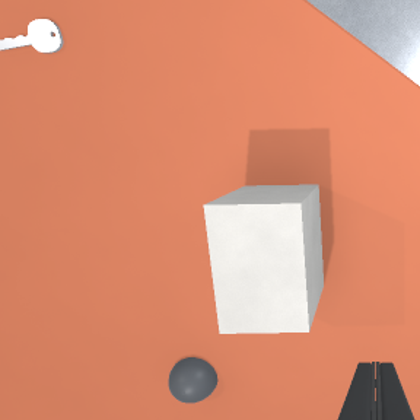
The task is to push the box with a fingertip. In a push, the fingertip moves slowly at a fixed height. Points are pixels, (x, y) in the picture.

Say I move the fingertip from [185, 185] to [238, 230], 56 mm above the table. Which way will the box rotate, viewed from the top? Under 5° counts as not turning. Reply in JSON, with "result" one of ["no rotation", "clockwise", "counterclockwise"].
{"result": "clockwise"}
